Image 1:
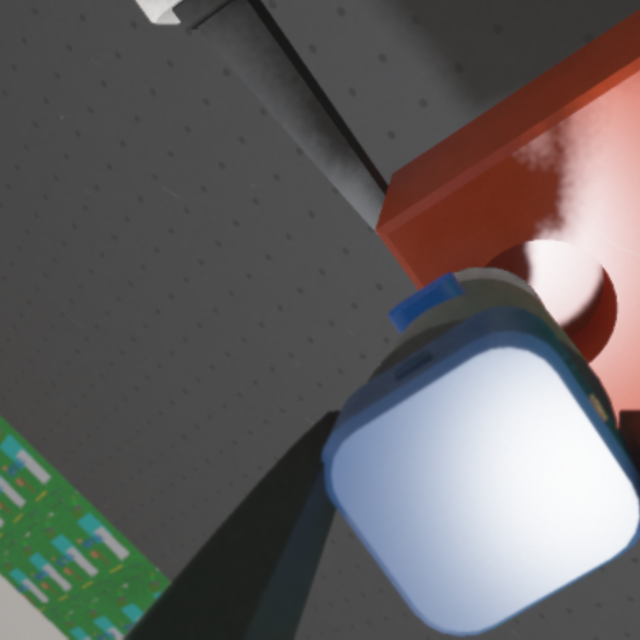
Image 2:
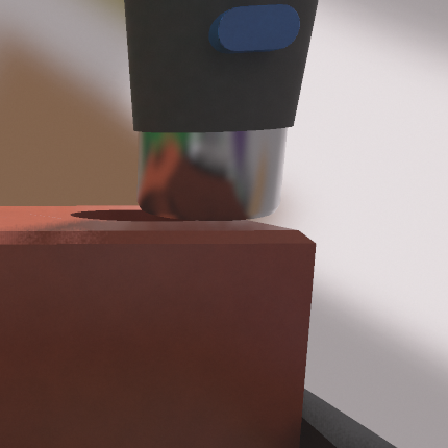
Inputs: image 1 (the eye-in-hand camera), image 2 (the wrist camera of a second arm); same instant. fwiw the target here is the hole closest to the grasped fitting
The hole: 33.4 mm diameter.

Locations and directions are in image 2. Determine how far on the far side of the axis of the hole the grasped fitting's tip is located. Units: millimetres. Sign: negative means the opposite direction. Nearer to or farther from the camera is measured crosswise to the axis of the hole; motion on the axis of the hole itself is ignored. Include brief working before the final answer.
Image 2: tip at (205, 207), hole at (141, 214)
Image 1: tip at (482, 331), hole at (542, 312)
Let g be the gap along the axis, d the offset away from image 2's camera, and s the offset to the right in image 2
s ≈ 13.7 mm
In image 2 it looks 1.9 mm out along the axis: 1.0 g + 0.08 d = 1.9
In image 1 it looks 0.7 mm out along the axis: 0.39 g + 0.92 d + 0.01 s = 0.7
Solving: g = 1.9 mm, d = -0.2 mm
So: -0.2
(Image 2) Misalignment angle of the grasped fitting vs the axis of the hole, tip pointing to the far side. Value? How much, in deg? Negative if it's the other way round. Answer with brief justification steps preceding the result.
If it were straight, the grasped fitting would be seen about 86° from end-on
It's seen about 79° from end-on
Its tail end leans 86 - 79 = 7° to the near side, so its tip points to the far side
So: 7
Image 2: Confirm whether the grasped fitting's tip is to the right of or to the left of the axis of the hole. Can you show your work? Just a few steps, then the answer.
Tip at (205, 207), hole at (141, 214)
Gap along the axis ≈ 2.0 mm
Pushed straight in, it lands at (204, 216)
Its miss has a component of 62.6 px right
Scale that way ≈ 4.58 px/mm
Offset = 62.6 / 4.58 = 13.7 mm
So: right
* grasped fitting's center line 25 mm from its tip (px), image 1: (483, 368)
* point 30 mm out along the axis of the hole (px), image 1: (559, 373)
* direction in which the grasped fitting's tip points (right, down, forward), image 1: [0.04, -0.18, 0.98]
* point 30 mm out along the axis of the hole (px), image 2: (146, 81)
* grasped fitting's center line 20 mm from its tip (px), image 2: (210, 115)
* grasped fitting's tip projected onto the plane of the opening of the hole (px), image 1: (482, 328)
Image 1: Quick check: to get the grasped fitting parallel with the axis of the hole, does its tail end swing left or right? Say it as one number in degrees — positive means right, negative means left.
1
